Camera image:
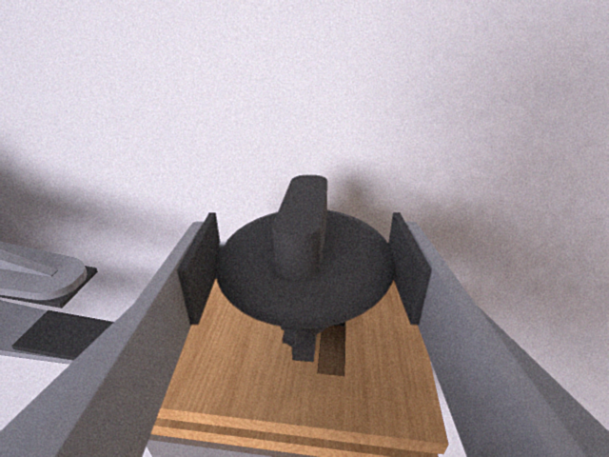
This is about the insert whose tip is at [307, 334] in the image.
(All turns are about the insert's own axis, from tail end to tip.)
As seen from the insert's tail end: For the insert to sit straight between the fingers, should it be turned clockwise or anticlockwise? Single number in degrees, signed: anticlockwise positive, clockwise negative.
7.0
